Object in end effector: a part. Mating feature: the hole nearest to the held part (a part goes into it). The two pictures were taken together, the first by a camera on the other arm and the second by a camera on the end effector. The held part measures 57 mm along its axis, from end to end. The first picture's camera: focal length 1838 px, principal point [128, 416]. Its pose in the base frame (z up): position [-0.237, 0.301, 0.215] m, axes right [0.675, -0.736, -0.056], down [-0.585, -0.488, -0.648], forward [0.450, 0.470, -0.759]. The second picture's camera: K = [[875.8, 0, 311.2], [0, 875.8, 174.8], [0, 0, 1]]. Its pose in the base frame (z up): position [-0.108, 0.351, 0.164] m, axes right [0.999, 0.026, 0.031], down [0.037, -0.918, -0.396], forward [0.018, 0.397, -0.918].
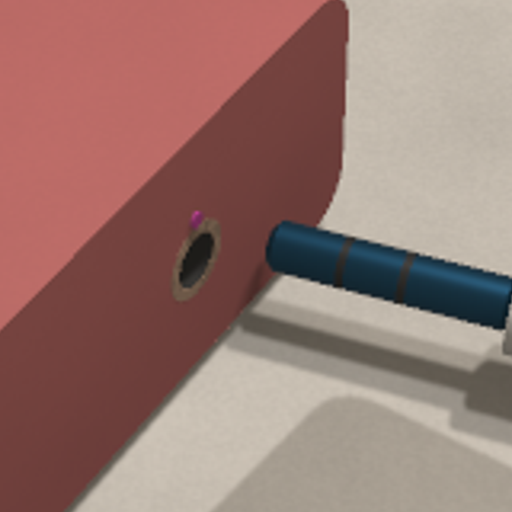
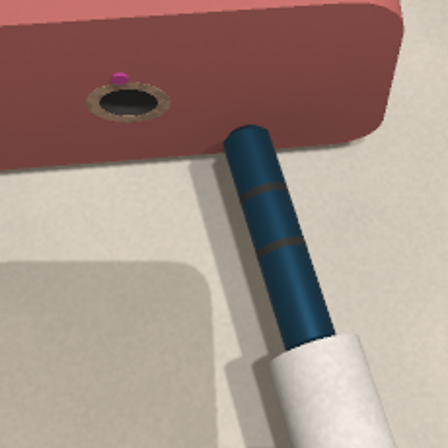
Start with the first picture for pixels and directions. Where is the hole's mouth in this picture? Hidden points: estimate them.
[196, 260]
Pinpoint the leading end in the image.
[271, 243]
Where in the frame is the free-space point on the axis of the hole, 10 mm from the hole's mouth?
[271, 294]
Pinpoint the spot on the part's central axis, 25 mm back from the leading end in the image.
[474, 295]
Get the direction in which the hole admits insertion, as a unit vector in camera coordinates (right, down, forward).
[-0.82, -0.41, 0.41]
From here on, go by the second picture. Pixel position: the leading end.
[244, 133]
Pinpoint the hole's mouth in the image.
[128, 103]
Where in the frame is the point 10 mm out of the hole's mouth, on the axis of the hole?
[130, 177]
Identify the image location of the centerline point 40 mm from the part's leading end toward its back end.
[340, 434]
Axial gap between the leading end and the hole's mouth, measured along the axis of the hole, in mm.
1.4 mm
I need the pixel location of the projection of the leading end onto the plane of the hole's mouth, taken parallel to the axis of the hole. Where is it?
[243, 124]
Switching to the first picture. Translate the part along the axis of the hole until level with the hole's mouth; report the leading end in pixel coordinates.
[262, 239]
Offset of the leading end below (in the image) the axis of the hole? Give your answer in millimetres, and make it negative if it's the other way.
-5.3
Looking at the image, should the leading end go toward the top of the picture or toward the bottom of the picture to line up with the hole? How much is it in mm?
down, 5.3 mm
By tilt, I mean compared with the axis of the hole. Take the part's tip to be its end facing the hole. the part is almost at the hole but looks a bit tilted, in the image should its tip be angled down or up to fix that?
its tip should be angled up.
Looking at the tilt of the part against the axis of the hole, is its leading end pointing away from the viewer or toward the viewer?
toward
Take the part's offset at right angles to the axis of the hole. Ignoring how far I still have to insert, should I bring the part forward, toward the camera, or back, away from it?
I should bring it forward.
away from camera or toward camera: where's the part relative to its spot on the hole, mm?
away from camera, 15.0 mm
